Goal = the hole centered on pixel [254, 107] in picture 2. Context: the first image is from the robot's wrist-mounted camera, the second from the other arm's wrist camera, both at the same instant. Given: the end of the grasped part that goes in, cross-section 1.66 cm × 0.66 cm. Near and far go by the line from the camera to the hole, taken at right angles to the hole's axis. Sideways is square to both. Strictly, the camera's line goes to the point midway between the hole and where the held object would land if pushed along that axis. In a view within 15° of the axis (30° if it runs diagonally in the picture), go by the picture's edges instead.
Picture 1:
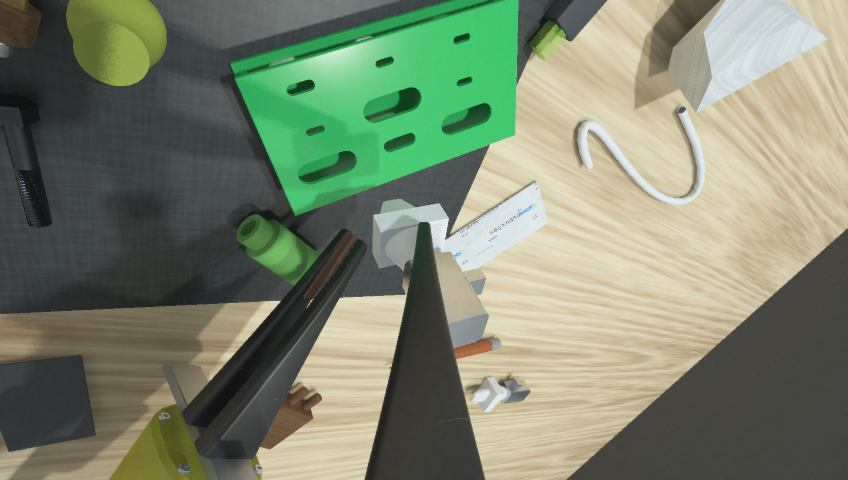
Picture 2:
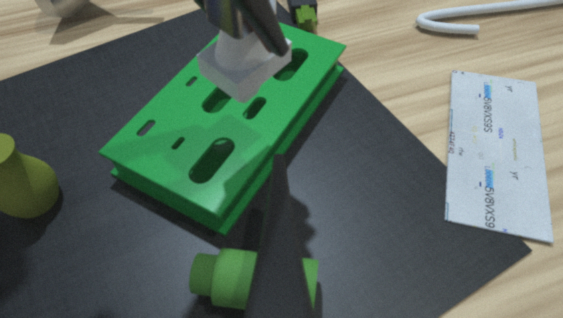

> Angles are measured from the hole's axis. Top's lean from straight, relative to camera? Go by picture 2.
4.6° toward the camera.

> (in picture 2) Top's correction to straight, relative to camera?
4.6° away from the camera.

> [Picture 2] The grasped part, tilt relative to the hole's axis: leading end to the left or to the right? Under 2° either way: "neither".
neither

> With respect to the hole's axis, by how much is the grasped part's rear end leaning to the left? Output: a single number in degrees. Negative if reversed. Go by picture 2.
-1.4

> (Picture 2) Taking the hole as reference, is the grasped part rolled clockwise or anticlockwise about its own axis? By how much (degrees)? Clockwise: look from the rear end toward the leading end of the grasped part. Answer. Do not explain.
Clockwise, 12.1°

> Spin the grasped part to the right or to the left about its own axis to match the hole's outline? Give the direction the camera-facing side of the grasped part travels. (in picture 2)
Right

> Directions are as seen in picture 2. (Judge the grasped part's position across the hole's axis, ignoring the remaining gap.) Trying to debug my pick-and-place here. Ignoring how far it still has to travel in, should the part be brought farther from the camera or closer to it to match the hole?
Farther

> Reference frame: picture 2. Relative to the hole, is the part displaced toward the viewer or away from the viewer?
Toward the viewer

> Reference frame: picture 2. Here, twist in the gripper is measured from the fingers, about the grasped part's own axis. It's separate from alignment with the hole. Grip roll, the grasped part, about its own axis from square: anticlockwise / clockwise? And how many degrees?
Clockwise, 0.2°

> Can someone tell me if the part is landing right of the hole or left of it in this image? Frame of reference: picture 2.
It's landing left of it.

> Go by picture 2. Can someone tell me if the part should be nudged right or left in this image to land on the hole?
It should be nudged right.
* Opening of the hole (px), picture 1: [399, 142]
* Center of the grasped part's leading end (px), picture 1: [392, 203]
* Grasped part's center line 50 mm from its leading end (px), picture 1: [434, 284]
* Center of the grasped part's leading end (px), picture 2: [248, 95]
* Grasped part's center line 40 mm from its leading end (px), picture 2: [242, 21]
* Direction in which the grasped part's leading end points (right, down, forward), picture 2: [-0.01, 0.53, 0.85]
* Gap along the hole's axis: 29.0 mm
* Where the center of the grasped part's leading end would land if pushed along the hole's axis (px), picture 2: [253, 138]
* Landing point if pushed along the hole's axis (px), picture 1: [371, 171]

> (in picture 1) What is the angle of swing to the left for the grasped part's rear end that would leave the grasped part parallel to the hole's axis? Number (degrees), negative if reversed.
-3.9

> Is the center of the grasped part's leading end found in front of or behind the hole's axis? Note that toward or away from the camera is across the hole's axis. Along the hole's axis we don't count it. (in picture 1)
Behind

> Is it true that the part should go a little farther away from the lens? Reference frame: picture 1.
No
